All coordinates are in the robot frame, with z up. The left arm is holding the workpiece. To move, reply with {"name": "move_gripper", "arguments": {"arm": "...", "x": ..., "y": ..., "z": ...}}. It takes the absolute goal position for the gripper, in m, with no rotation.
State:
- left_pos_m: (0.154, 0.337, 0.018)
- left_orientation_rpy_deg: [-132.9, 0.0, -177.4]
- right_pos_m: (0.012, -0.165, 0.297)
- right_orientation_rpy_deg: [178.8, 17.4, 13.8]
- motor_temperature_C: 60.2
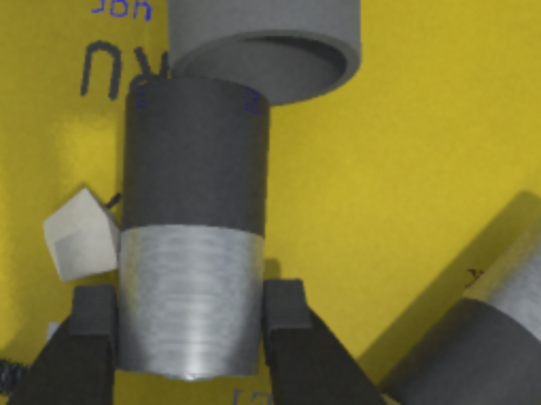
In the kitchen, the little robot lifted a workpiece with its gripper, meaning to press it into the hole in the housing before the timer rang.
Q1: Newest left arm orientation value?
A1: [-132.9, 0.0, -177.4]
